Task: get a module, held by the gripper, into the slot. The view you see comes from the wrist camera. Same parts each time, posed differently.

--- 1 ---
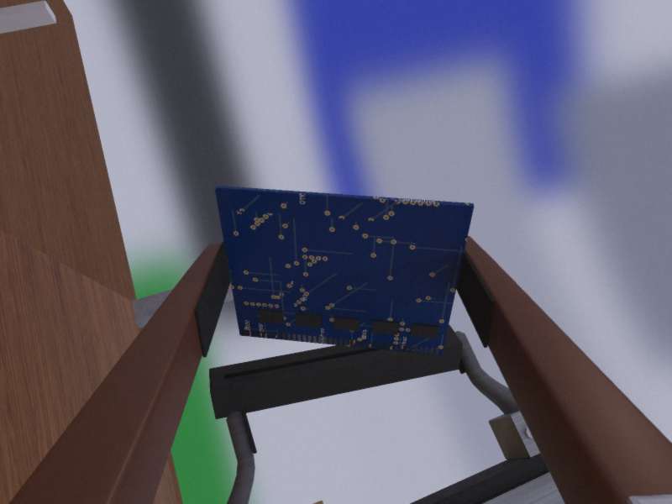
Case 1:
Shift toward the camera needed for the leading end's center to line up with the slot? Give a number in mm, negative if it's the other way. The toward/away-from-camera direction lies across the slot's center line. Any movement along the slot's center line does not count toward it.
-2.5
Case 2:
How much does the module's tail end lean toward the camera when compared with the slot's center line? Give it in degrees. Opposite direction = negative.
6.7
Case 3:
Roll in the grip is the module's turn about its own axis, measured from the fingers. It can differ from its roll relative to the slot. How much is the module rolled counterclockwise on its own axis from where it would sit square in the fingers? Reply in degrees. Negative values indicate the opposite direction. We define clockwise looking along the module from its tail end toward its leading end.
-8.9
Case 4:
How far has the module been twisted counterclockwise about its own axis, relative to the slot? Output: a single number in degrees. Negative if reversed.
-21.4
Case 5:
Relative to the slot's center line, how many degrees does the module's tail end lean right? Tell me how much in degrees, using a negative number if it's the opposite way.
0.8
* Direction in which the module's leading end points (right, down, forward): [-0.01, 0.79, 0.62]

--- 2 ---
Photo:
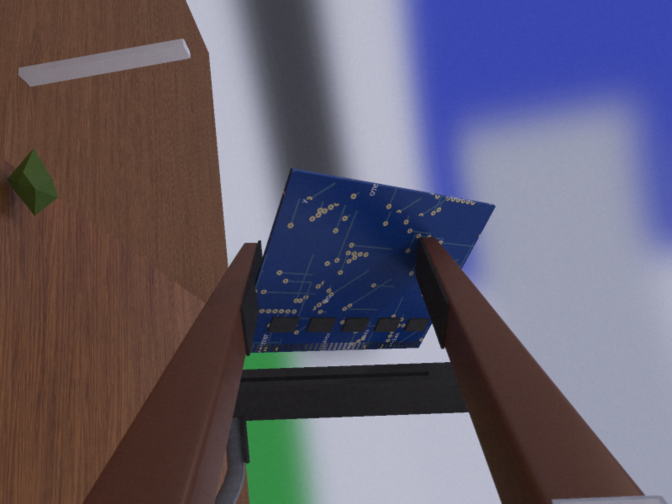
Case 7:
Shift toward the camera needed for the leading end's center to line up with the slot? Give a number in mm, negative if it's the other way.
-2.0
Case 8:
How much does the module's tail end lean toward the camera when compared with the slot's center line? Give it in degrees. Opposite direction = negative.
1.5
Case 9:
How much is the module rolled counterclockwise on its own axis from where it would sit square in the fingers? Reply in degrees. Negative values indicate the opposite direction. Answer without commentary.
22.0
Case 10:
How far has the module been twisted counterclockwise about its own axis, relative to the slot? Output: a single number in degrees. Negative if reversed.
22.3
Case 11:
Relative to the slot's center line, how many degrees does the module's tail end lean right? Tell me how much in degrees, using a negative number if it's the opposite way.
20.4
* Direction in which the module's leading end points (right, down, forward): [-0.33, 0.83, 0.44]

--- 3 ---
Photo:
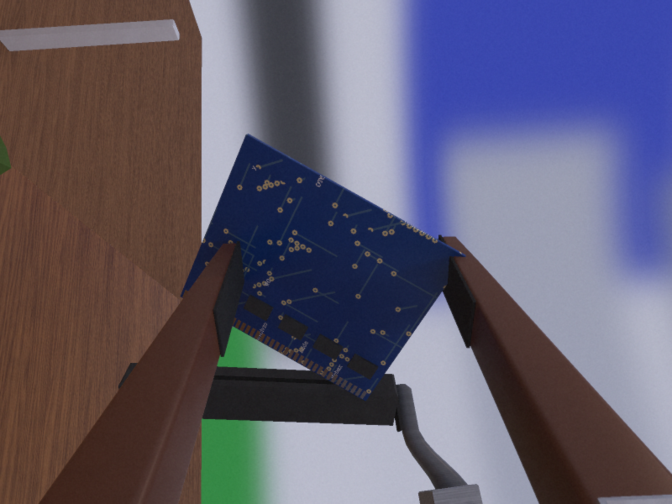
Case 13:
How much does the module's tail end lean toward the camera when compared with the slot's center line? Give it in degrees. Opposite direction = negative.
3.0
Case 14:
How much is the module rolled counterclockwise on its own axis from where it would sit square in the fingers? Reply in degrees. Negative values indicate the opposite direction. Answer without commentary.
-15.4
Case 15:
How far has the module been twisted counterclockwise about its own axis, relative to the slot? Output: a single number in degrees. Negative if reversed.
-15.2
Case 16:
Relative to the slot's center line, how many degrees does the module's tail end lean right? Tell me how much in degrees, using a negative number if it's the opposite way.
21.4
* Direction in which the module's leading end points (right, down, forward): [-0.44, 0.80, 0.41]

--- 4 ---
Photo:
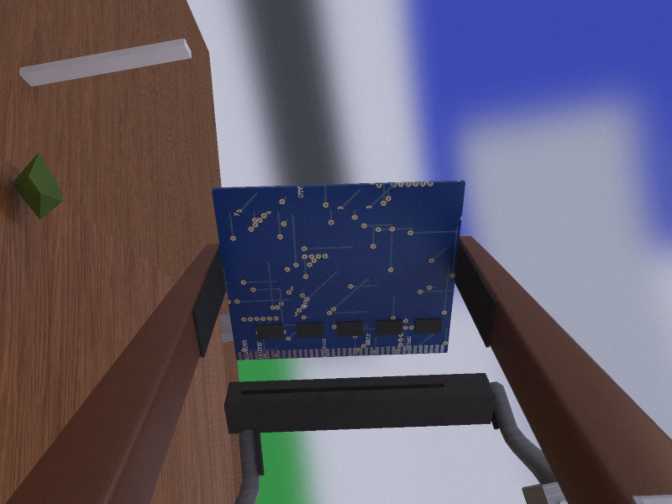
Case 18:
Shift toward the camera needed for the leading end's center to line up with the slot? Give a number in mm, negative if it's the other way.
0.0
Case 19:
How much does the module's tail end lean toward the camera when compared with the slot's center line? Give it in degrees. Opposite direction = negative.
0.0
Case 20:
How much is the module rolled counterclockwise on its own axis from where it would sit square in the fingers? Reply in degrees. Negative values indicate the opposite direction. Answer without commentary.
0.0
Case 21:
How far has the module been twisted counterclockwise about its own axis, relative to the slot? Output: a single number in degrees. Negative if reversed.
0.0
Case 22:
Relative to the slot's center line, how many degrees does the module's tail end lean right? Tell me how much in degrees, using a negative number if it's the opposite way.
0.0
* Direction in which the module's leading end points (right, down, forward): [0.02, 0.89, 0.46]

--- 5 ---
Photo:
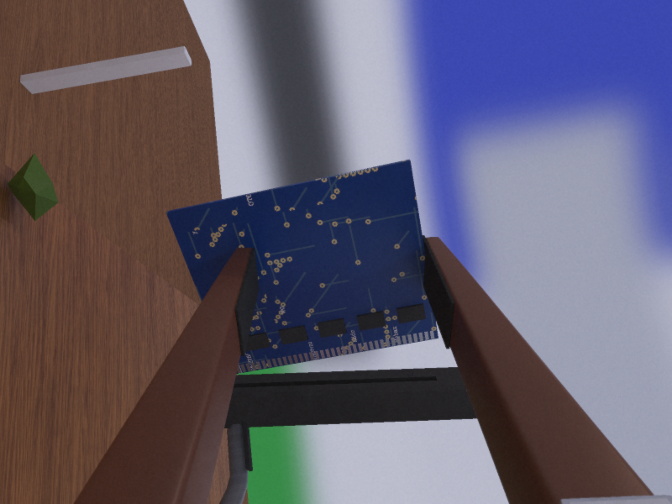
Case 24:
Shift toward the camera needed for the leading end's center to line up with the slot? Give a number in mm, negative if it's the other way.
0.0
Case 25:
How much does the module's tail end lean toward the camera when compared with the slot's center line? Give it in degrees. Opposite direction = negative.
-1.0
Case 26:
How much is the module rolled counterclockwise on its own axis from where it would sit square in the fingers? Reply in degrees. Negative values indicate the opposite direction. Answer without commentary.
-2.0
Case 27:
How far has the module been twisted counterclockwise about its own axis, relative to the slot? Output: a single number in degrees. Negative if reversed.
-1.9
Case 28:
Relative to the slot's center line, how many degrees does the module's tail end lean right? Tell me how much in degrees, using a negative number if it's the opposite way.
-11.3
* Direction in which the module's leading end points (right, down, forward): [0.22, 0.88, 0.42]

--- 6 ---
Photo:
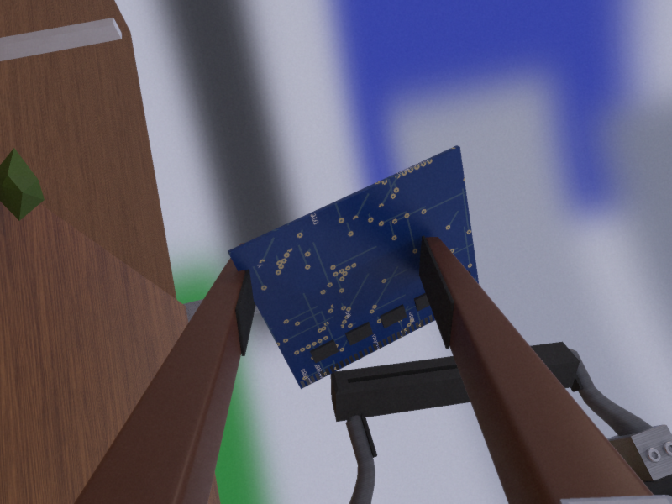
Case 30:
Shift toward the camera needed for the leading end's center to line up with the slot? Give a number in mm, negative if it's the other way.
-7.9
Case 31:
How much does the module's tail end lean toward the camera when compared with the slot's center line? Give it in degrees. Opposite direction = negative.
11.1
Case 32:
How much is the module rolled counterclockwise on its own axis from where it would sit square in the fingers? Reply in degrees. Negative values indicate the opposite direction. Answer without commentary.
19.6
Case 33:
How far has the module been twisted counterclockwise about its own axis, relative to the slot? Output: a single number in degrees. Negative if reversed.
10.6
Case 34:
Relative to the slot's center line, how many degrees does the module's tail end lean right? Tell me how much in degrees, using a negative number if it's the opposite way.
-13.1
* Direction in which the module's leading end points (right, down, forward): [0.27, 0.76, 0.59]

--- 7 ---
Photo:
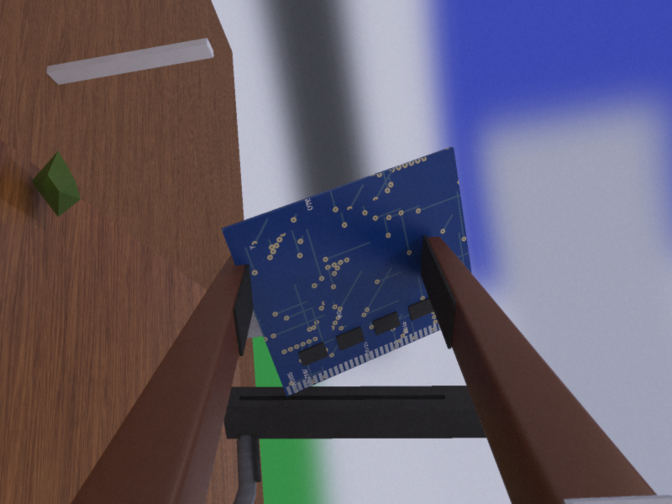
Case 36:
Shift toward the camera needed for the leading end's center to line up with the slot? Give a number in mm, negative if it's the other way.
3.8
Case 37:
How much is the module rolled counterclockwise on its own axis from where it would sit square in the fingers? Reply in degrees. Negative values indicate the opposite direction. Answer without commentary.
17.1
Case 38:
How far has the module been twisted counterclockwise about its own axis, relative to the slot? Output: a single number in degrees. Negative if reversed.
19.7
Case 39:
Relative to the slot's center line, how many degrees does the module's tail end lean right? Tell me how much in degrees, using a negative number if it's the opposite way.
-12.9
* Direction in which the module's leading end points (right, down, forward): [0.24, 0.87, 0.44]

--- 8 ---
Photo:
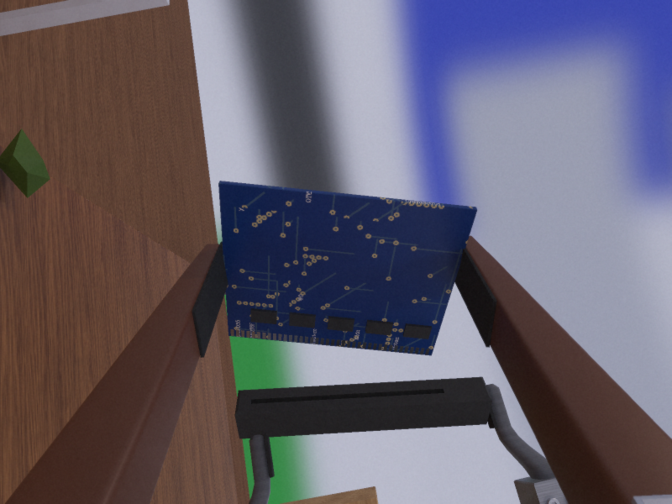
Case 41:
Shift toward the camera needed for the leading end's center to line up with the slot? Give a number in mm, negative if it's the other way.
3.8
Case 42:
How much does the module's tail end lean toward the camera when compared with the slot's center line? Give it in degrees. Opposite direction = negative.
4.3
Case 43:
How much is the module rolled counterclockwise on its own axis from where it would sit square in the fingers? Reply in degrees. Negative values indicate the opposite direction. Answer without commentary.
-4.7
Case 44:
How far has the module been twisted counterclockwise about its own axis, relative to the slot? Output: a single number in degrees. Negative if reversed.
-6.0
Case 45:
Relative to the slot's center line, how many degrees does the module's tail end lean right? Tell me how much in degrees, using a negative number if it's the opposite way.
5.9
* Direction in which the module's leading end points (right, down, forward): [-0.09, 0.79, 0.60]
